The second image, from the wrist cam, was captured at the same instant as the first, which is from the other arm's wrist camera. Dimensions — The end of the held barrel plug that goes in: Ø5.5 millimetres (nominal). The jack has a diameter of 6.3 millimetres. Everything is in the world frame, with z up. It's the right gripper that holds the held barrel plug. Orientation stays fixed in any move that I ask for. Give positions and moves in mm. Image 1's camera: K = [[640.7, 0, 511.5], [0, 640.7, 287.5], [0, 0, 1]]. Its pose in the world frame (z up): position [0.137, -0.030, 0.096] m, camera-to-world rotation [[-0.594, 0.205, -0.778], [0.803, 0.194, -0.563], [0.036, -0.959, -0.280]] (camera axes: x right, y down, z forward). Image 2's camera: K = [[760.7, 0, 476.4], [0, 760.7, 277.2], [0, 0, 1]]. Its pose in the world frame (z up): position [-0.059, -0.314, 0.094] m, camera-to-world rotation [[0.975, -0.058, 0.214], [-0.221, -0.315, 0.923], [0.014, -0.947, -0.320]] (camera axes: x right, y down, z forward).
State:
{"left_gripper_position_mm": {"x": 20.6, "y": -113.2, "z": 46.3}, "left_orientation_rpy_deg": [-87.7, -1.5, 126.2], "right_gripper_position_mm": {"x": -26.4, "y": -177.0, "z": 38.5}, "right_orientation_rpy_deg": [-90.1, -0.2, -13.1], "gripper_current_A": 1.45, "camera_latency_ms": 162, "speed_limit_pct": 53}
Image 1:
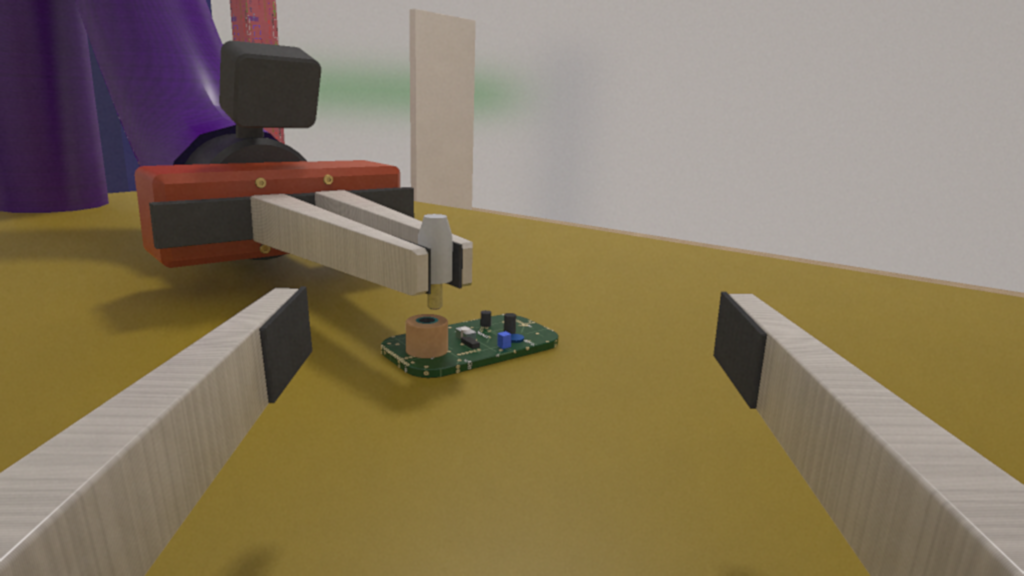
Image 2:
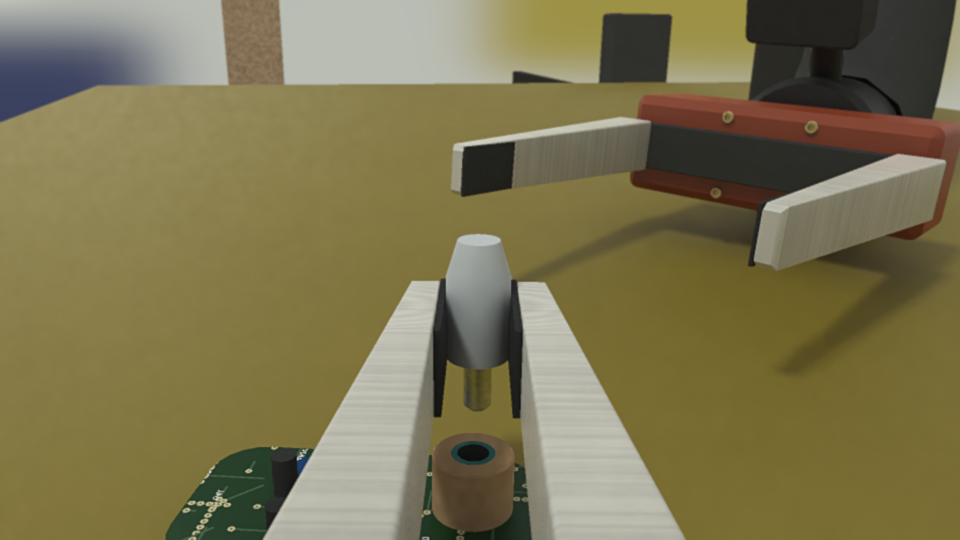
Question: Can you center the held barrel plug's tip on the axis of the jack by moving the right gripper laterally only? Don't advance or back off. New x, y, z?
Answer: {"x": -28.4, "y": -182.9, "z": 38.5}
